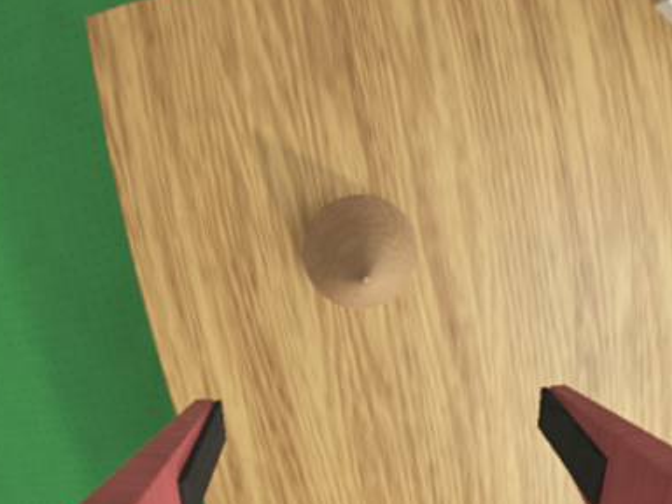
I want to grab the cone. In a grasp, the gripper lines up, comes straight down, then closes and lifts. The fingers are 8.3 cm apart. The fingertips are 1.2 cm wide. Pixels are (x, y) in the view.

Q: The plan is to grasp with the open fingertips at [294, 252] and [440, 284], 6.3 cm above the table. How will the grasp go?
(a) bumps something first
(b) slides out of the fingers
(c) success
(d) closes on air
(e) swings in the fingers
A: c
